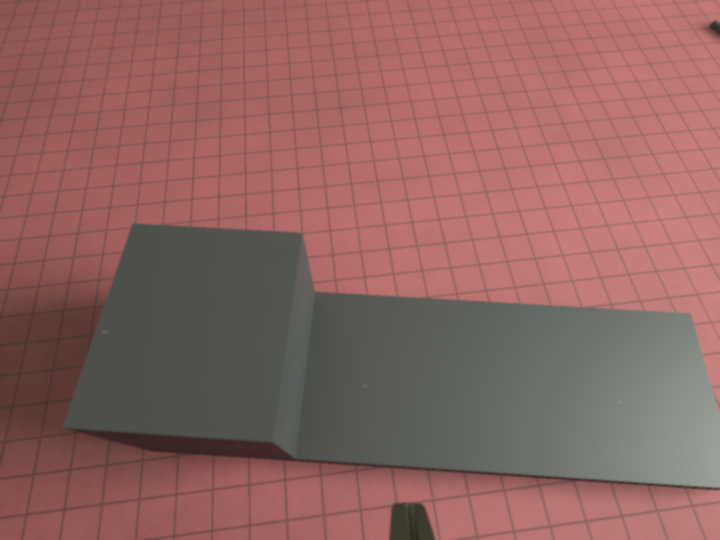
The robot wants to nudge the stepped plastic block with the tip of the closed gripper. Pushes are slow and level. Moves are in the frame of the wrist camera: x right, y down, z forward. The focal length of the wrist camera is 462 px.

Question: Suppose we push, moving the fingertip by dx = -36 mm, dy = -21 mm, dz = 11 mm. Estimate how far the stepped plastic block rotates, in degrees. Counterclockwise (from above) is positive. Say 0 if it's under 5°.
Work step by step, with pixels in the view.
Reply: The push goes from [407, 509] to [248, 396].
In the view, it goes mostly left.
The center of mass is at [331, 363]. Projected to the push's height, it's at [326, 338].
The push's line passes below the center of mass.
Pushing left, below the center of mass, turns it clockwise.
Answer: -9

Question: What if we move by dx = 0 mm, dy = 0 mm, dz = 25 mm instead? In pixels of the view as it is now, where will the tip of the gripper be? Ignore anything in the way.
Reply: [397, 461]

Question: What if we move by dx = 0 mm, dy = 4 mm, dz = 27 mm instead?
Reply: [397, 470]
